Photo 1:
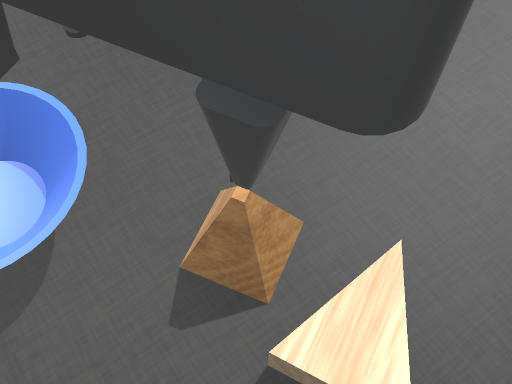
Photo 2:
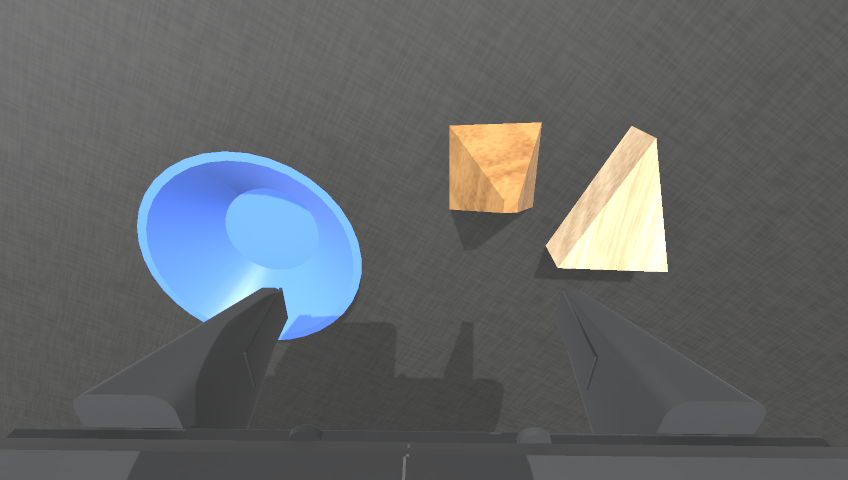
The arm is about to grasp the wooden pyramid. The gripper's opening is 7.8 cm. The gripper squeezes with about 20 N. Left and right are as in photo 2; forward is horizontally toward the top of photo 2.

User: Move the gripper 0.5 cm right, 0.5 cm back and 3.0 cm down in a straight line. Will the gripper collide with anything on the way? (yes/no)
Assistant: no
